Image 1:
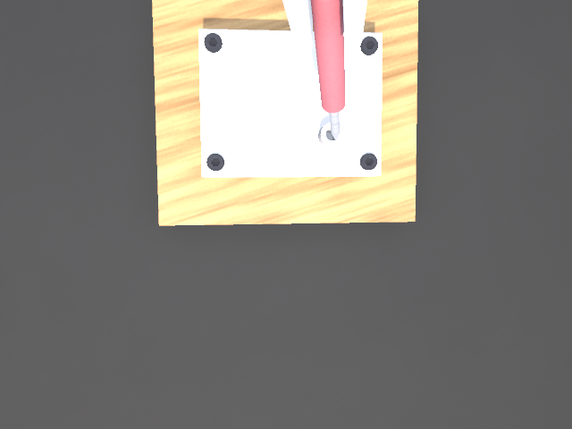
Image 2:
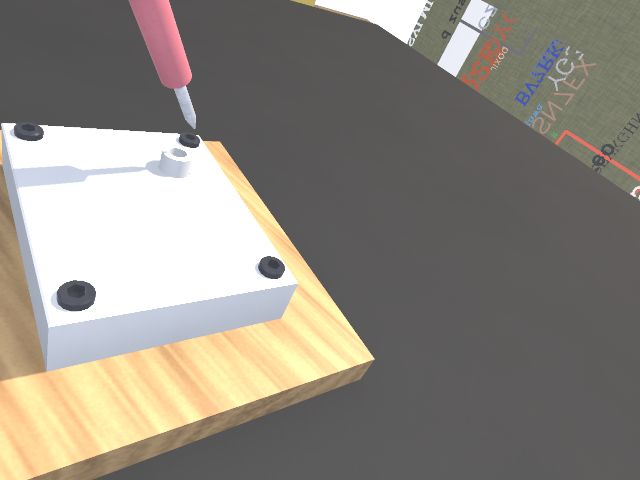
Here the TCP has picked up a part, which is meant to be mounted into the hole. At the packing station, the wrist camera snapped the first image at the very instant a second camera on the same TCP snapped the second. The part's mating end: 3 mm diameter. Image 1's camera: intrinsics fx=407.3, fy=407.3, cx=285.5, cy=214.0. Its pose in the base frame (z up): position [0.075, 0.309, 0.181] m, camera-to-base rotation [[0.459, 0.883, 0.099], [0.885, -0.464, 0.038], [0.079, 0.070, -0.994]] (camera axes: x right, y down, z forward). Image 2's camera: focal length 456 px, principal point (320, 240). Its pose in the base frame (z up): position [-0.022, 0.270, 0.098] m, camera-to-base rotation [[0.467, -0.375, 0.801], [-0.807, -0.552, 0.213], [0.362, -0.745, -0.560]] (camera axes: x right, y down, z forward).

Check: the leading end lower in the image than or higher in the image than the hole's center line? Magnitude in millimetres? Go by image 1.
lower, 3.0 mm
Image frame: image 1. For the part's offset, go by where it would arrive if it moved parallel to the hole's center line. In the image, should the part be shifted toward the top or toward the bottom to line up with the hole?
Toward the top
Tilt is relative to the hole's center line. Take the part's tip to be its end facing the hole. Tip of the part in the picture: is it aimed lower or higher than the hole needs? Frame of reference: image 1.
lower
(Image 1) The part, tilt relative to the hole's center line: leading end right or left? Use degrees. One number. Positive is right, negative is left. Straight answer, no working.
+12
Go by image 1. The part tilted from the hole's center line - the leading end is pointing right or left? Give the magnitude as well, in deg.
right, 12°
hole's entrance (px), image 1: (332, 134)
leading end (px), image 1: (335, 139)
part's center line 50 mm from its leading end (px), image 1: (327, 16)
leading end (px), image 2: (194, 128)
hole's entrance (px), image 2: (178, 152)
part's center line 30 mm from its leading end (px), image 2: (162, 38)
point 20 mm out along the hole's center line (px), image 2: (192, 87)
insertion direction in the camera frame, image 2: [-0.36, 0.75, 0.56]
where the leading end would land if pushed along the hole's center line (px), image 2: (188, 153)
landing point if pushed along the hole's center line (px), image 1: (331, 142)
